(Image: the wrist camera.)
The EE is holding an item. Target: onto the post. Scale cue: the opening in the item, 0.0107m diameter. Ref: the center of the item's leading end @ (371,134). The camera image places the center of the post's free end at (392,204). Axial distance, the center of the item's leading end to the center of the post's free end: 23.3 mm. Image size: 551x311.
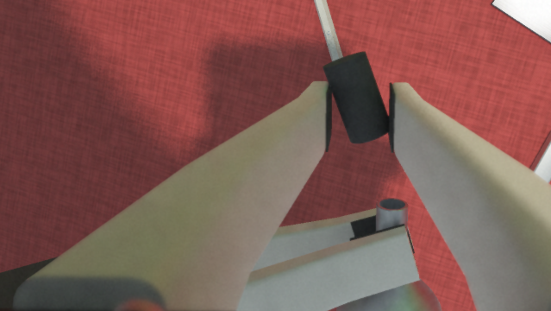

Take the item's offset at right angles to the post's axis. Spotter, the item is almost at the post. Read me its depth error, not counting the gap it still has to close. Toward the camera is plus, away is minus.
+3.0 mm
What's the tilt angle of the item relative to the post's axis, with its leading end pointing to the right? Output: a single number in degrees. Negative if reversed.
20
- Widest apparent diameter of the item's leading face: 44 px
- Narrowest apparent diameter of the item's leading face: 12 px
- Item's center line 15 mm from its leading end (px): (354,88)
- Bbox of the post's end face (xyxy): [376, 197, 408, 210]
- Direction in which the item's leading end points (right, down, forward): [0.33, 0.93, 0.17]
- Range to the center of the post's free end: 16.7 cm
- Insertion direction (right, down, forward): [-0.02, 0.98, 0.18]
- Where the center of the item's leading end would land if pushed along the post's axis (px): (369,207)
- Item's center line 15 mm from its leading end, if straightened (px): (372,85)
